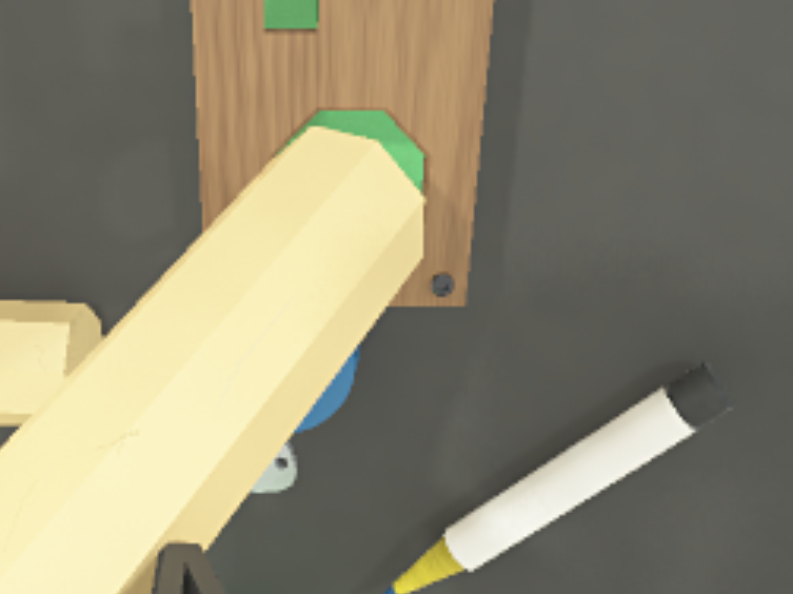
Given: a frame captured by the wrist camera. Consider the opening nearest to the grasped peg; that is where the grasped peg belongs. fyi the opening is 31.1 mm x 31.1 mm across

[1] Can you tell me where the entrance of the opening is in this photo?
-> (349, 189)
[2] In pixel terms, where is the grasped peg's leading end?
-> (347, 207)
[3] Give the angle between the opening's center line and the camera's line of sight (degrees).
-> 18°
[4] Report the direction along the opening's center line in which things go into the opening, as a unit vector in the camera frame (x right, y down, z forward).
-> [0.00, -0.57, 0.82]
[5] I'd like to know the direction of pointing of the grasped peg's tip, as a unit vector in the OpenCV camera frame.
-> [0.49, -0.70, 0.53]
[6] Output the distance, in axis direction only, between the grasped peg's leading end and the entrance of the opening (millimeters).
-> 25.7 mm
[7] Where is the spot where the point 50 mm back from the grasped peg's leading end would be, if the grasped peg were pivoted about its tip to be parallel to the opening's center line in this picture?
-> (360, 322)
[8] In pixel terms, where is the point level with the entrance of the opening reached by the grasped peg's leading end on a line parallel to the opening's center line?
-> (343, 165)
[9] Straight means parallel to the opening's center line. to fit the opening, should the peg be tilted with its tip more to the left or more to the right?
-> left
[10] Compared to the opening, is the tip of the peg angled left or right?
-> Right.
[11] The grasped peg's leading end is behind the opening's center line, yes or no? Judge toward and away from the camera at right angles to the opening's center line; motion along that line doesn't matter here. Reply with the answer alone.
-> no
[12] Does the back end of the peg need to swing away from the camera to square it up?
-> No
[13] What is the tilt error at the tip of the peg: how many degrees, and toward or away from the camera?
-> 14° toward the camera
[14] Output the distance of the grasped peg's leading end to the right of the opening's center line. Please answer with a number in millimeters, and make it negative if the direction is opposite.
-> -0.7
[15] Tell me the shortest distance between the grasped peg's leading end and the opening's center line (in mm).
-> 5.2 mm
